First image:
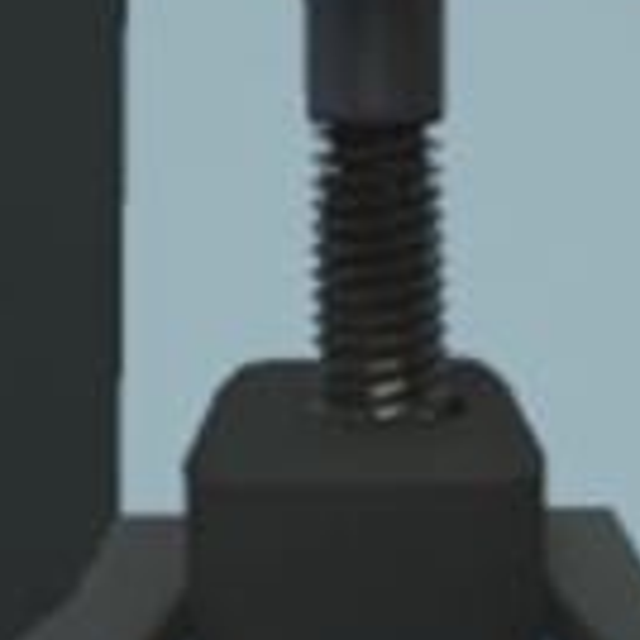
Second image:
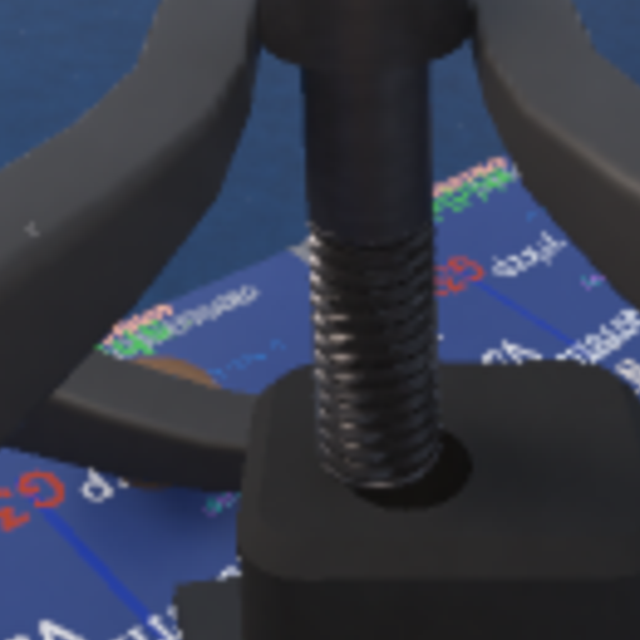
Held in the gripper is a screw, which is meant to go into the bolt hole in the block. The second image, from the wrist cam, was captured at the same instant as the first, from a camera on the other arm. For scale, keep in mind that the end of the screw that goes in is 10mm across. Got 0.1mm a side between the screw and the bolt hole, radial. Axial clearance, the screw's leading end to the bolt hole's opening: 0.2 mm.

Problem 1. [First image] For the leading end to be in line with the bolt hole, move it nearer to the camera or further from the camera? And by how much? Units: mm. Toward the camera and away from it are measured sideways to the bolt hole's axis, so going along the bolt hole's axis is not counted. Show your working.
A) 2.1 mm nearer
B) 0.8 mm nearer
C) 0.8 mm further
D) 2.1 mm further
The first image: leading end at (381, 411), bolt hole at (398, 406)
The second image: leading end at (379, 451), bolt hole at (406, 463)
Let g be the gap along the axis, d the offset away from the first image's camera, and s the offset to the right in the first image
s ≈ -1.3 mm
In the first image it looks -0.4 mm out along the axis: 0.97 g + 0.24 d = -0.4
In the second image it looks -2.1 mm across the axis (right is positive): 1.0 d - 0.03 s = -2.1
Solving: g = 0.1 mm, d = -2.1 mm
=> D
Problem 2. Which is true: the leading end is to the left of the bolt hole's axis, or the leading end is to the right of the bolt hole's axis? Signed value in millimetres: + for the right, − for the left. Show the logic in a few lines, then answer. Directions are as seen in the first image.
Leading end at (381, 411), bolt hole at (398, 406)
Gap along the axis ≈ 0.2 mm
Pushed straight in, it lands at (381, 413)
Its miss has a component of 17.6 px to the left
Scale that way ≈ 13.96 px/mm
Offset = 17.6 / 13.96 = 1.3 mm
=> -1.3
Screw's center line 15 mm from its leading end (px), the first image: (377, 200)
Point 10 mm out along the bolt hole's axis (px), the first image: (396, 269)
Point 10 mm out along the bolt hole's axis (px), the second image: (402, 349)
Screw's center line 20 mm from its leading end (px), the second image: (370, 219)
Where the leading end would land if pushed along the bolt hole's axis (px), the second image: (379, 452)
